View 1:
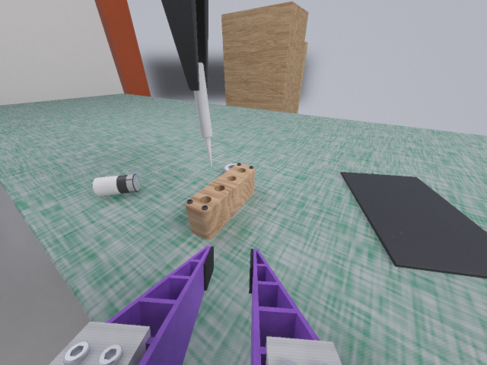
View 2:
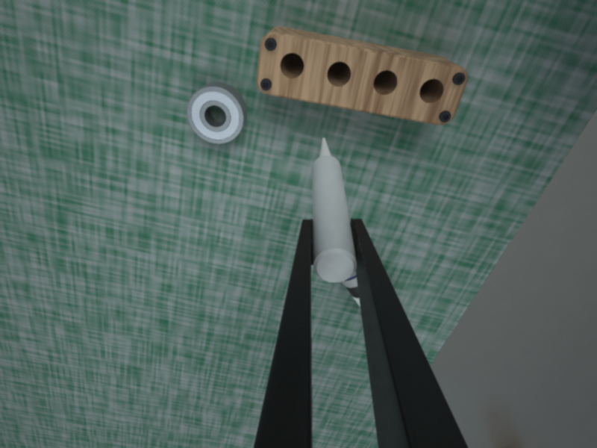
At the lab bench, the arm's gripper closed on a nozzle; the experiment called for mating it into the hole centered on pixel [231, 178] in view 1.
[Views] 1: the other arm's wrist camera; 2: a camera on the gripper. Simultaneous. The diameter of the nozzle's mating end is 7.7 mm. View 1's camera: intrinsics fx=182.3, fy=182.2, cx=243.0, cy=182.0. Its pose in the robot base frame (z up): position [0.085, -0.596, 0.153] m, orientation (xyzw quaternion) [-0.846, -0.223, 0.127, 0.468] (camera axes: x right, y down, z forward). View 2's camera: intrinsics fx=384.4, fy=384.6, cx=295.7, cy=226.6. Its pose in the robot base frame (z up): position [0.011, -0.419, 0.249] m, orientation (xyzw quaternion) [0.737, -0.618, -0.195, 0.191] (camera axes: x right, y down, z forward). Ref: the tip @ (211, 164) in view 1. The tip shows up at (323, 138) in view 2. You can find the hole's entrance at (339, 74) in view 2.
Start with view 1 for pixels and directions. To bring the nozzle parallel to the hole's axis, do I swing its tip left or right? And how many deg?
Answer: Left, 2°

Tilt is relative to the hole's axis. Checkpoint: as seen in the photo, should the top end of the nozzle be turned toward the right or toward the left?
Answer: right

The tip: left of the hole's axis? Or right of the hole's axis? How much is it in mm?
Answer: Left, 23.9 mm

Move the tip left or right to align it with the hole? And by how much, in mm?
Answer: Right, 23.9 mm

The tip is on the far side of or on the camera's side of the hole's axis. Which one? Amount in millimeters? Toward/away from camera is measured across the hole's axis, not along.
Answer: Far side, 20.8 mm

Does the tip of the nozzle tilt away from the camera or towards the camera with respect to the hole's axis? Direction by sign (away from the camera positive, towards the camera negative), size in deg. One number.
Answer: 0
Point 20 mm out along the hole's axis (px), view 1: (230, 163)
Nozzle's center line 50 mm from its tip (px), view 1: (205, 125)
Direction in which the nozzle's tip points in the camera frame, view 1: [0.04, 0.84, 0.54]
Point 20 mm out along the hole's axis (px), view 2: (340, 82)
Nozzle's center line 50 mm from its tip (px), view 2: (327, 180)
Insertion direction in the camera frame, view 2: [0.05, -0.52, 0.85]
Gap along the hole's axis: 10.0 mm
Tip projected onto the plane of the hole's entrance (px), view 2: (323, 133)
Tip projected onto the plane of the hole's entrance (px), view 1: (212, 171)

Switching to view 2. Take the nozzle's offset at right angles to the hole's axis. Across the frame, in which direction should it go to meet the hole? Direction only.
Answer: right
